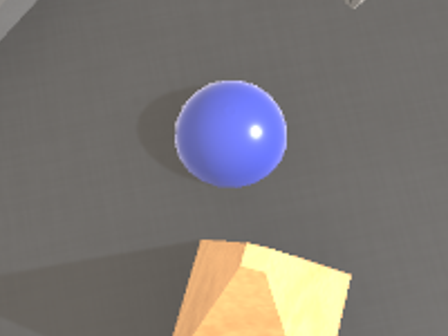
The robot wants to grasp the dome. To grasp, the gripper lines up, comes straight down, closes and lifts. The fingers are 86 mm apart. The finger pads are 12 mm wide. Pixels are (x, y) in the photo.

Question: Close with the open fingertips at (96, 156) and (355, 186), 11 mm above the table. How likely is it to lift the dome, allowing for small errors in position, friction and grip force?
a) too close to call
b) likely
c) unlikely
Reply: c
